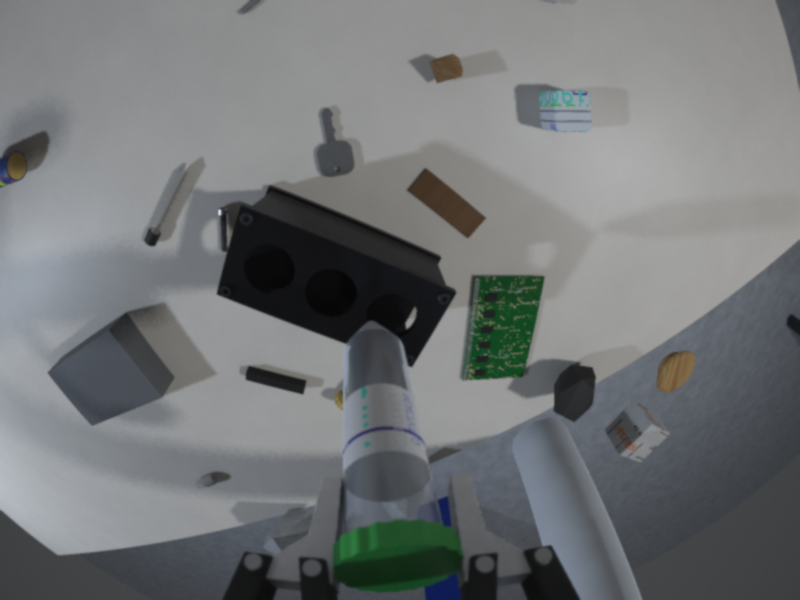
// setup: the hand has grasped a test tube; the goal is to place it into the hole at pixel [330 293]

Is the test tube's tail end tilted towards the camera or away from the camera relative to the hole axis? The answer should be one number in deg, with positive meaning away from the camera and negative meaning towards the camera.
-1
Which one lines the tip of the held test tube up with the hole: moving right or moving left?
Left
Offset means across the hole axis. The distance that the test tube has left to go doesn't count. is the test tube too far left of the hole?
no
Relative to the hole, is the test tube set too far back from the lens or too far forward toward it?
Too far back from the lens, 2 mm.
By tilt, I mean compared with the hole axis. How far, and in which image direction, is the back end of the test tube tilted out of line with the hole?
3° to the right
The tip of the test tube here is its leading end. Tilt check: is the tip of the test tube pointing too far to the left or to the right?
left
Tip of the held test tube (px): (371, 326)
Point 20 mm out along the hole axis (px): (326, 311)
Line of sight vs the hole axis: 27°
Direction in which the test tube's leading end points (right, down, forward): [-0.11, -0.47, 0.88]
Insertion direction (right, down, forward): [-0.05, -0.48, 0.88]
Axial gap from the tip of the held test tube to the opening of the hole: 26 mm
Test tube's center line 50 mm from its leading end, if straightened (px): (370, 394)
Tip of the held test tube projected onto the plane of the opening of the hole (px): (371, 302)
